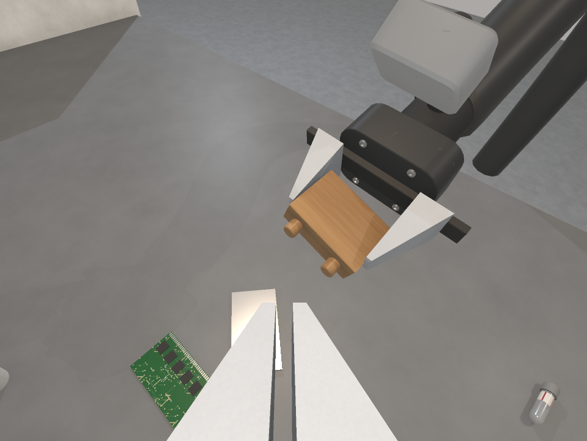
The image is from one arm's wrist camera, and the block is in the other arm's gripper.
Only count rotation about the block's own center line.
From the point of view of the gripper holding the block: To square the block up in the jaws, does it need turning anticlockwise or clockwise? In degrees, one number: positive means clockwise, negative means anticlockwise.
16
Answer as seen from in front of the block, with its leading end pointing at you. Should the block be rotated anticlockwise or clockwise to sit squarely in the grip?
anticlockwise
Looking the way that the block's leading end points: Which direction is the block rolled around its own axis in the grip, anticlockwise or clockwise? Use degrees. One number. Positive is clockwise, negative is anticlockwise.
-16
